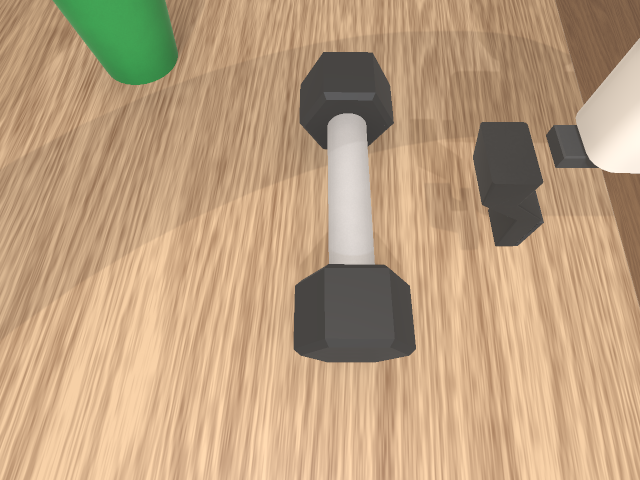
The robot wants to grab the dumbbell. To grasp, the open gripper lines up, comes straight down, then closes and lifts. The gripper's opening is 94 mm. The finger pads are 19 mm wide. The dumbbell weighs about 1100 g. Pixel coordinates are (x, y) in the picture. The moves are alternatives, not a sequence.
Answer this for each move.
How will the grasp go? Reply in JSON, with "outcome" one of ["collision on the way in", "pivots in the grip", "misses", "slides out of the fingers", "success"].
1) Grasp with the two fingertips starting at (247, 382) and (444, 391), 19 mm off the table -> {"outcome": "misses"}
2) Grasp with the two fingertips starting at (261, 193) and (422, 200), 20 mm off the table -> {"outcome": "success"}
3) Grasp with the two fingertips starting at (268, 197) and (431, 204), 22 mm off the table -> {"outcome": "success"}
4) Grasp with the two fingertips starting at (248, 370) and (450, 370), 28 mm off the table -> {"outcome": "slides out of the fingers"}
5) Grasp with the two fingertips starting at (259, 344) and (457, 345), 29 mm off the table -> {"outcome": "slides out of the fingers"}
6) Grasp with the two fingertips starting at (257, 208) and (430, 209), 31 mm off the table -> {"outcome": "slides out of the fingers"}
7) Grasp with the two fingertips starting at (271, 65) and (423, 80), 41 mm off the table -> {"outcome": "slides out of the fingers"}
